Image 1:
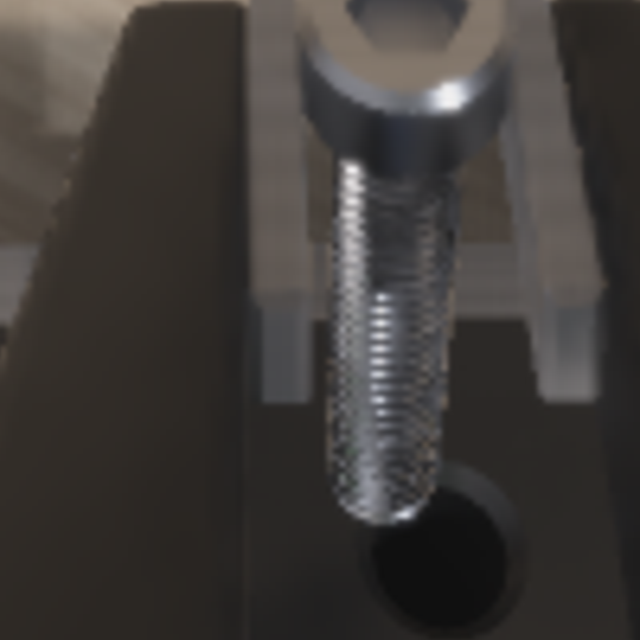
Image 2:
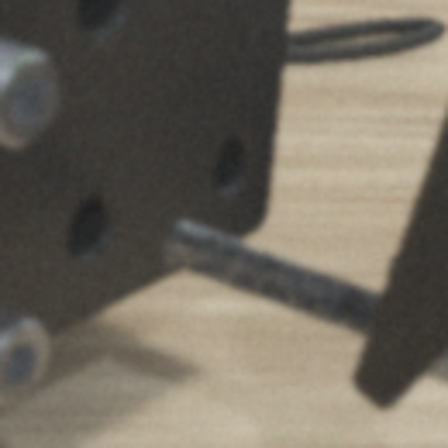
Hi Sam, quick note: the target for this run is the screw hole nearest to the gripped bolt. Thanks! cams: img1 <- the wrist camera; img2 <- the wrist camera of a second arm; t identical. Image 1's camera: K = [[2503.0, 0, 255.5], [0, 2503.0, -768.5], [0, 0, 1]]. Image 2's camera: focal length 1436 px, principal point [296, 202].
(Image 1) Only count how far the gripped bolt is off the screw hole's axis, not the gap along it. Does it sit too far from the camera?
No.

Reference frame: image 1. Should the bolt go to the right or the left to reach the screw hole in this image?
The right

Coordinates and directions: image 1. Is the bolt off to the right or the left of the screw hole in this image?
The left

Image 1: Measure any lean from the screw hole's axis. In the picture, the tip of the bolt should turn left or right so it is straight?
left

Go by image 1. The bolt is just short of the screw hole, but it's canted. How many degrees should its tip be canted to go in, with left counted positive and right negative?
+6°

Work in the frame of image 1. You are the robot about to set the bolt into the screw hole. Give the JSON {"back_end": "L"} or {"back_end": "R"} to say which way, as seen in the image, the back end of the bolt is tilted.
{"back_end": "L"}
